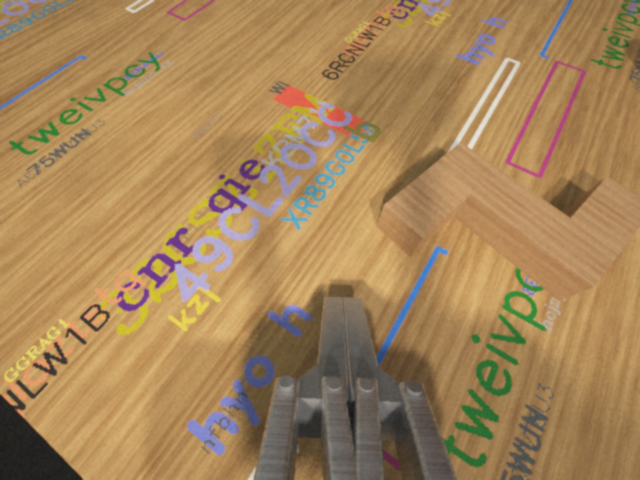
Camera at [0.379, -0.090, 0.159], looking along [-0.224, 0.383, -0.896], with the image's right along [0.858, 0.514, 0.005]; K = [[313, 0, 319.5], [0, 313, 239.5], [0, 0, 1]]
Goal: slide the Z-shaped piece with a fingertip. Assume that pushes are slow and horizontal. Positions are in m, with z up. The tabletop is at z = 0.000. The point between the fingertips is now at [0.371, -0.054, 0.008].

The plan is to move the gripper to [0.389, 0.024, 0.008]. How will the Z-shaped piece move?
It slides, and turns clockwise by about 15° (seen from above).

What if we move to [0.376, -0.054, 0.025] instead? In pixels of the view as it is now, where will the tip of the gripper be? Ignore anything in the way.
[356, 311]
